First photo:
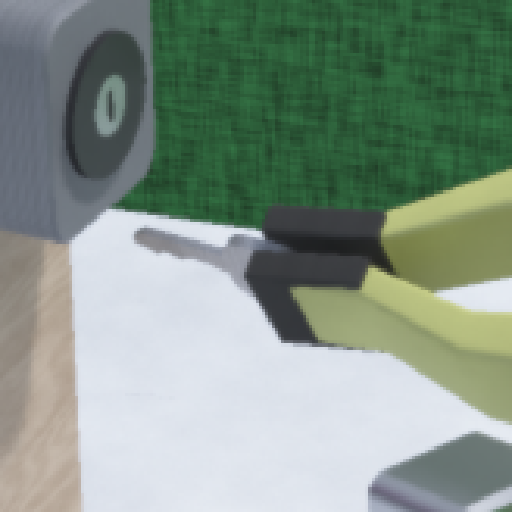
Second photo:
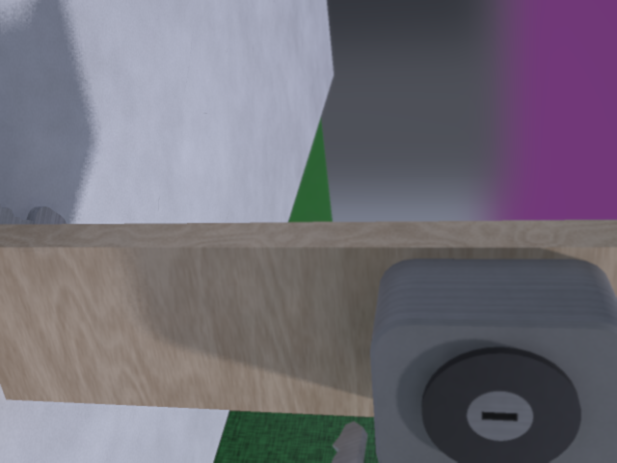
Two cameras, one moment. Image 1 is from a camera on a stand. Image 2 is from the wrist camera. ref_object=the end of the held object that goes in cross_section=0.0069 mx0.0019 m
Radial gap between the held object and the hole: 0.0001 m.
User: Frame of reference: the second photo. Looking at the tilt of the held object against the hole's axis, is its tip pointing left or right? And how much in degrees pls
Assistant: 1° right

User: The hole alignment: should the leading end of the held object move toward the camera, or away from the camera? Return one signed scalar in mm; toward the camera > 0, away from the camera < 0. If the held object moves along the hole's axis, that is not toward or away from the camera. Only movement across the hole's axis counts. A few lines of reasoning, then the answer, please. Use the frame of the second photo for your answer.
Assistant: The second photo: tip at [352, 426], hole at [499, 416]
The first photo: tip at [136, 236], hole at [110, 105]
Let g be the gap along the axis, d the offset away from the second photo's camera, and s the offset to the right in the second photo
s ≈ -29.4 mm
In the second photo it looks 0.7 mm out along the axis: 0.67 g + 0.74 d + 0.11 s = 0.7
In the first photo it looks 10.7 mm out along the axis: 0.89 g + 0.4 d - 0.2 s = 10.7
Solving: g = 5.1 mm, d = 0.7 mm
Answer: +0.7

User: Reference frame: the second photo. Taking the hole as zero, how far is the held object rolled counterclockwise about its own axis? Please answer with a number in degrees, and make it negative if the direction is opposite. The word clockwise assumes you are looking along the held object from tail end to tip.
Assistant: +28

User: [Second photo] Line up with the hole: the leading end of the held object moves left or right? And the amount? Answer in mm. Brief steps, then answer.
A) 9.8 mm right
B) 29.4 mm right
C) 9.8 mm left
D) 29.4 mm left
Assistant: Tip at [352, 426], hole at [499, 416]
Gap along the axis ≈ 4.8 mm
Pushed straight in, it lands at [354, 410]
Its miss has a component of 145.0 px left
Scale that way ≈ 4.93 px/mm
Offset = 145.0 / 4.93 = 29.4 mm
Answer: B
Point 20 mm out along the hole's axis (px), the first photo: [196, 123]
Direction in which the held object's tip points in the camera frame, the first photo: [-0.85, -0.16, 0.51]
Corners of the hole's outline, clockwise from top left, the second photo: [481, 411], [518, 412], [517, 421], [481, 419]
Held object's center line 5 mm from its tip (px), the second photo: [349, 443]
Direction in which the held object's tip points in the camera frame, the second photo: [0.18, -0.41, 0.90]
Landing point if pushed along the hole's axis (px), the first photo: [116, 231]

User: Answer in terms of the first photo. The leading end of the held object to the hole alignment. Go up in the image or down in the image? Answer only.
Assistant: Up
